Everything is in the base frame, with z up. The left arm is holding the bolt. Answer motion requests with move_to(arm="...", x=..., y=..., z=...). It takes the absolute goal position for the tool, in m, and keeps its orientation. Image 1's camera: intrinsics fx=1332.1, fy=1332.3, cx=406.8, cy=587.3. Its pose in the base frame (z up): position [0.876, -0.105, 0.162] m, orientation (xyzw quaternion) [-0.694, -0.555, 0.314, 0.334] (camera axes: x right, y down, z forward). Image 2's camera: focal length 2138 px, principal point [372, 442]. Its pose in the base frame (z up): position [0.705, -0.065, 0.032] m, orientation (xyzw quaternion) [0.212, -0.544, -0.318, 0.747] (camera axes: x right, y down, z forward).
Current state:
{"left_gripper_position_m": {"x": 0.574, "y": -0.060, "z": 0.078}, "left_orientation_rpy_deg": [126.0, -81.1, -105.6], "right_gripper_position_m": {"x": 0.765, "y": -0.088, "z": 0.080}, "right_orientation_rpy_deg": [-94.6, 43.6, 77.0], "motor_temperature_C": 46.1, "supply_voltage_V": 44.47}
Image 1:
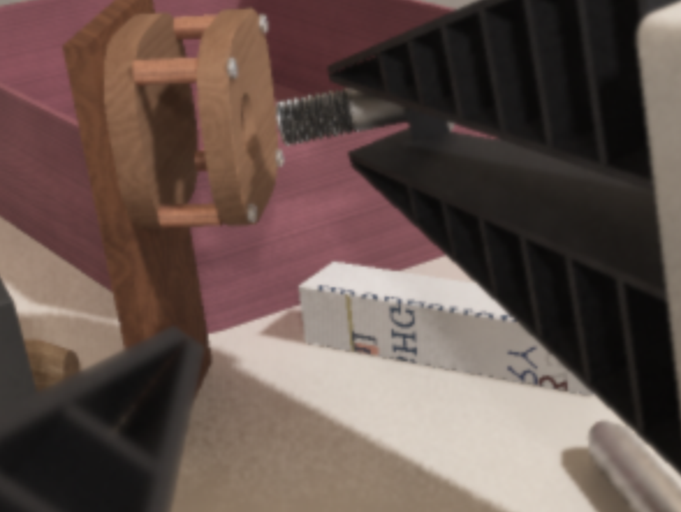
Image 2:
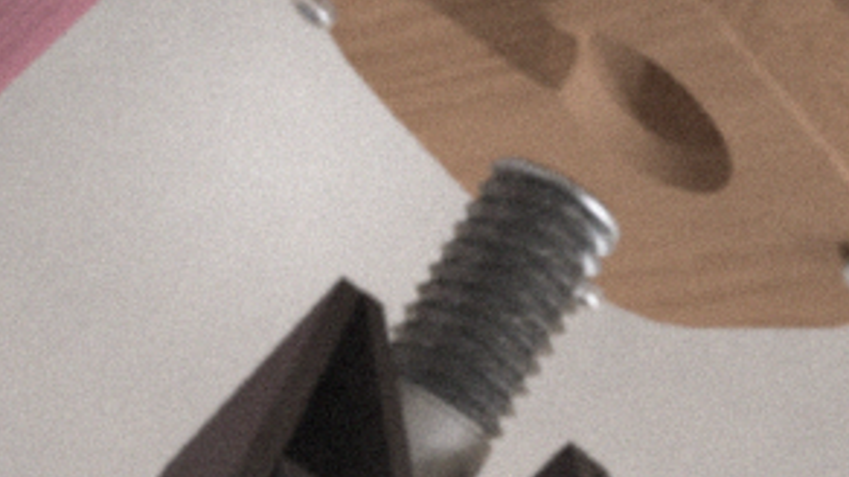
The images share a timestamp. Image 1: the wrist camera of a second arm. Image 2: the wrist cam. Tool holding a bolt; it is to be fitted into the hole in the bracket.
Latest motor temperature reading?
46.1 C

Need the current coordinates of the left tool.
{"x": 0.574, "y": -0.060, "z": 0.078}
